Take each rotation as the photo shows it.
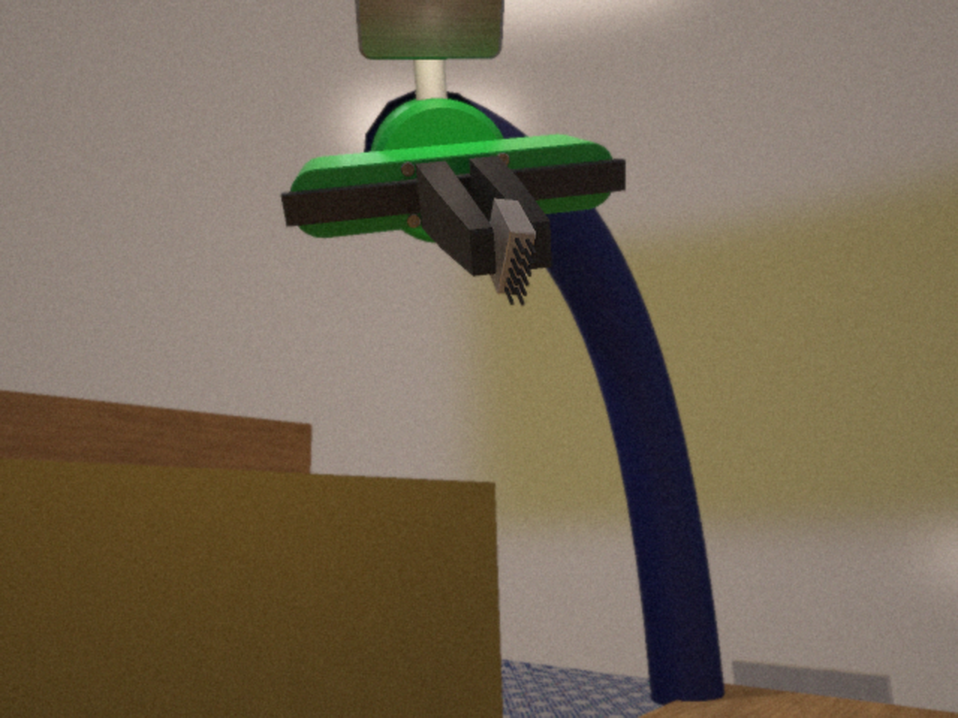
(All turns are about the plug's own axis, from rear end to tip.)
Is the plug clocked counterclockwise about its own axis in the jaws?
no
